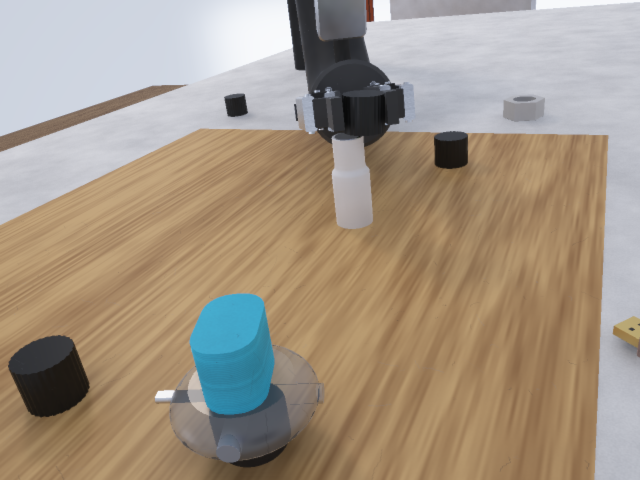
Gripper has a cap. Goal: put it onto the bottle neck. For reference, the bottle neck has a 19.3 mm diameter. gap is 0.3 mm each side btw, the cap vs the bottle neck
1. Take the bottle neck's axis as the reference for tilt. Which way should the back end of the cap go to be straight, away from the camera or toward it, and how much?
Toward the camera, 3 degrees.

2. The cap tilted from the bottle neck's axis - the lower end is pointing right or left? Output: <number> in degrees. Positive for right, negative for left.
-4

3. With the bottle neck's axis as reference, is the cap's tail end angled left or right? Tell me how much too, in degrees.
right, 4°

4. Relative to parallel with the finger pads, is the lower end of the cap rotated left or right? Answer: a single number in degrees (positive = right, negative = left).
-4
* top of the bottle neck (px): [347, 135]
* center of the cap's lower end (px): [363, 131]
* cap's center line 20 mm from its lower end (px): [363, 97]
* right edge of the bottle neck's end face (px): [363, 134]
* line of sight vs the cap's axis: 77°
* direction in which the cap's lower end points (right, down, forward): [0.05, 0.91, 0.41]
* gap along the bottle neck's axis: 1.6 mm
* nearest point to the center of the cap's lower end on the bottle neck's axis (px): [347, 133]
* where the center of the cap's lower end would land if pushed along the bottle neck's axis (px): [363, 133]
